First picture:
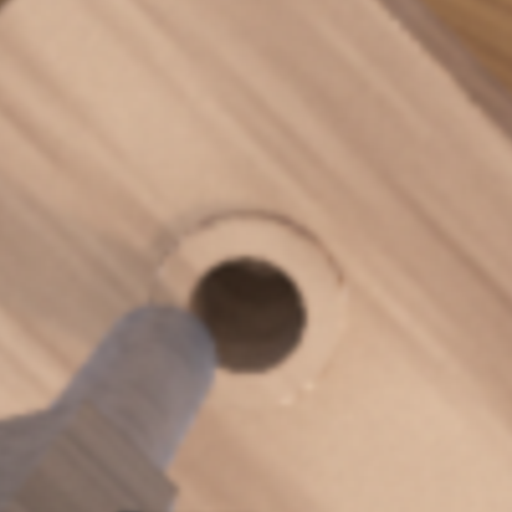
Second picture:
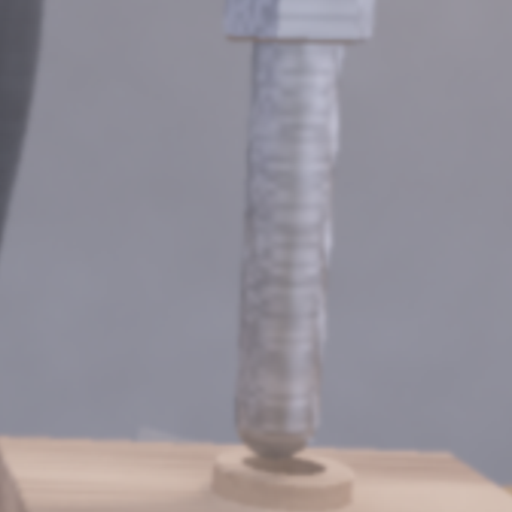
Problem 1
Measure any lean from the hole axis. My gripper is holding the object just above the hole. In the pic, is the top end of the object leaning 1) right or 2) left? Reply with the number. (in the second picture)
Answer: 2
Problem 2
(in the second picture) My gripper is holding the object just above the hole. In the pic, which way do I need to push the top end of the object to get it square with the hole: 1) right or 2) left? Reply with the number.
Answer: 1
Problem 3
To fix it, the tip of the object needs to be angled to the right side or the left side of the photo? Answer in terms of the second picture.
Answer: It needs to be angled to the left side.
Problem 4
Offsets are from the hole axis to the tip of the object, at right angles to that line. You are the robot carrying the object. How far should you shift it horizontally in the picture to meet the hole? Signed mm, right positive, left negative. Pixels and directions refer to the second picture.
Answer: +1 mm
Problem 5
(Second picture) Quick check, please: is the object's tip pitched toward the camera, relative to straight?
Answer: No
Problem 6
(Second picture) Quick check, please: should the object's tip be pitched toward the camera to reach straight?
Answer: Yes
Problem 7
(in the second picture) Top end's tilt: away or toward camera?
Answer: toward
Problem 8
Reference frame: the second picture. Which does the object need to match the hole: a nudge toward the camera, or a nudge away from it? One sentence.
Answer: It needs a nudge away from the camera.
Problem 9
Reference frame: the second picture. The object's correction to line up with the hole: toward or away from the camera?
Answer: Away
